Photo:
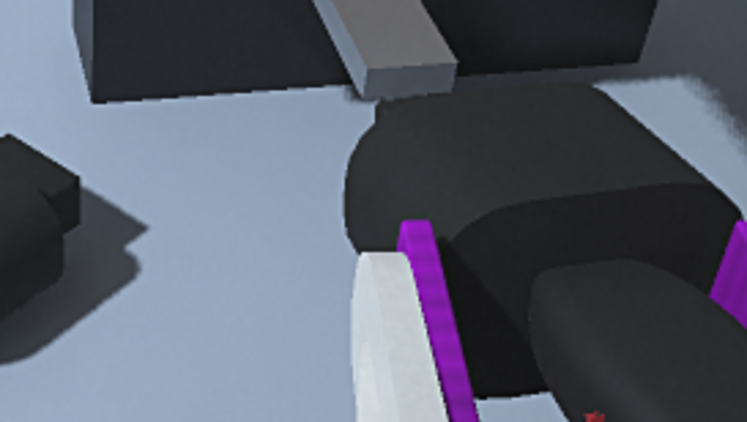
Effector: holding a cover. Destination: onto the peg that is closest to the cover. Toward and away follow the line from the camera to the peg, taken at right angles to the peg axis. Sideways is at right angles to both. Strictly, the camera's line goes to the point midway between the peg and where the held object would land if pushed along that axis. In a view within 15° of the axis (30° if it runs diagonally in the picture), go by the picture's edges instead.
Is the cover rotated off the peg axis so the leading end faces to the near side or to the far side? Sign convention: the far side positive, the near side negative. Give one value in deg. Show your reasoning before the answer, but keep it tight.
Leading end at (446, 134)
30 mm back along its center line: (584, 292)
If it were straight, that would be at (570, 353)
The difference has a component of 41.1 px to the near side
At about 7.47 px/mm, that's 41.1 / 7.47 = 5.5 mm
Its back end leans asin(5.5 / 30) = 11° that way, so its leading end points to the far side
Final answer: 11
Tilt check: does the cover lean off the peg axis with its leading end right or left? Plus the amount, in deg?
left, 6°
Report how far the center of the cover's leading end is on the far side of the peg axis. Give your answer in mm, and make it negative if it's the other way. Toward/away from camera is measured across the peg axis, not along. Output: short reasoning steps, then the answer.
Leading end at (446, 134), peg at (409, 80)
Gap along the axis ≈ 11.3 mm
Pushed straight on, it lands at (410, 69)
Its miss has a component of 9.6 px to the near side
Scale that way ≈ 6.99 px/mm
Offset = 9.6 / 6.99 = 1.4 mm
Final answer: -1.4
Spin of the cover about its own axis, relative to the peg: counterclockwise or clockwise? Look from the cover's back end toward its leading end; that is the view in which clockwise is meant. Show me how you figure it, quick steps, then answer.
Across its leading end, its midline runs from (372, 142) to (519, 125)
Matched to the peg, that would run from (372, 140) to (519, 128)
So it's rolled about 2° counterclockwise
Final answer: counterclockwise
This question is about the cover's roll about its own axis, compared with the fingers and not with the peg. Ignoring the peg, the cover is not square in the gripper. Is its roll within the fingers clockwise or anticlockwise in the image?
Anticlockwise
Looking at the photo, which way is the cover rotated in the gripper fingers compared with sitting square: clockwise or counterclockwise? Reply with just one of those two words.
counterclockwise
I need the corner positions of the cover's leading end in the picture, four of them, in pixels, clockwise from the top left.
(374, 100), (523, 83), (516, 166), (370, 184)
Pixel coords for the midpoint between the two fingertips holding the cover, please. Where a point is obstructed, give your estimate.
(565, 281)
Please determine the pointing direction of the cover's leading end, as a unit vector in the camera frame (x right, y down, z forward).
[-0.18, -0.44, 0.88]
